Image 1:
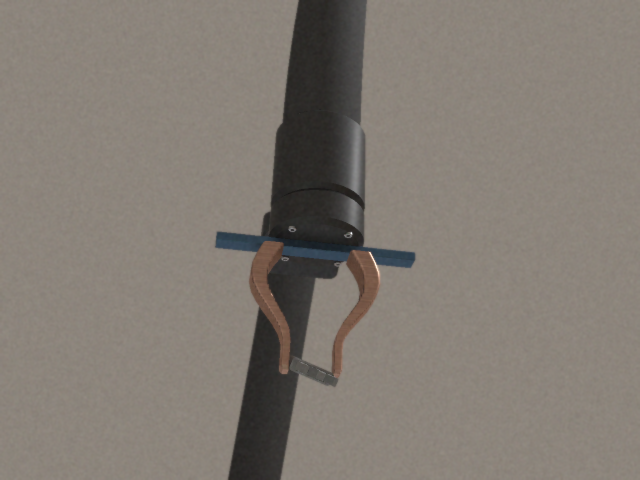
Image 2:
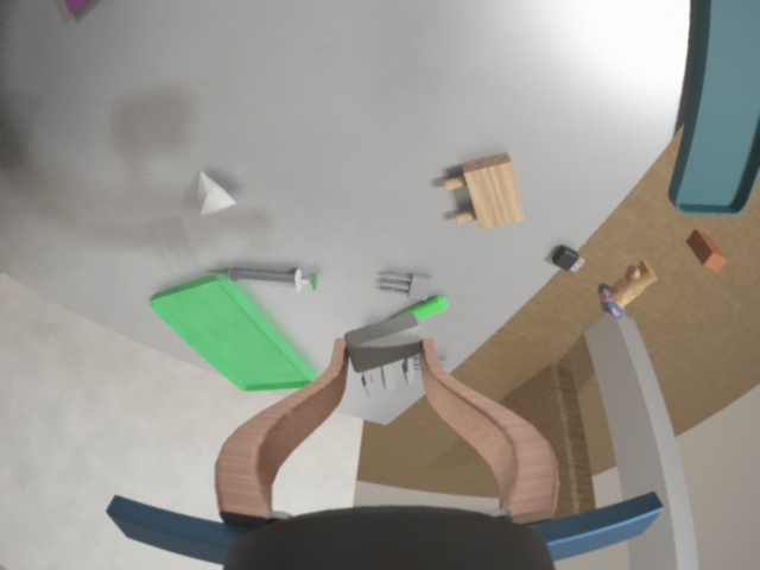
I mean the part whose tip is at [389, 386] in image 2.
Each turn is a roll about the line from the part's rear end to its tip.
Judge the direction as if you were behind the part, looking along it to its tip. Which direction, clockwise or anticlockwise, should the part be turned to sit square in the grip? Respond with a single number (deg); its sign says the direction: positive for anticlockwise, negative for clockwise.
-18.2

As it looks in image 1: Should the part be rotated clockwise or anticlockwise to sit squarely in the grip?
anticlockwise
